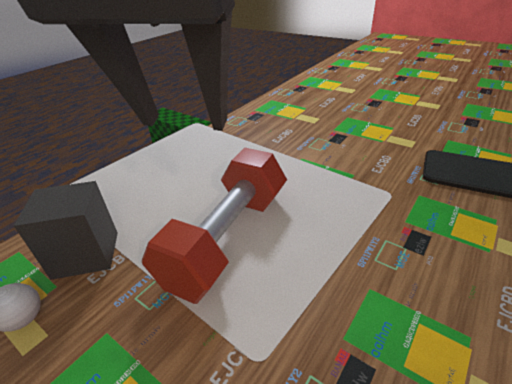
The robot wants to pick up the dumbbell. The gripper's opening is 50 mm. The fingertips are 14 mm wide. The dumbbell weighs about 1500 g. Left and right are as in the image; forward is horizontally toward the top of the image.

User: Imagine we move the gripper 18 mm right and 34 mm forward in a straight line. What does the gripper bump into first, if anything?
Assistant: Nothing
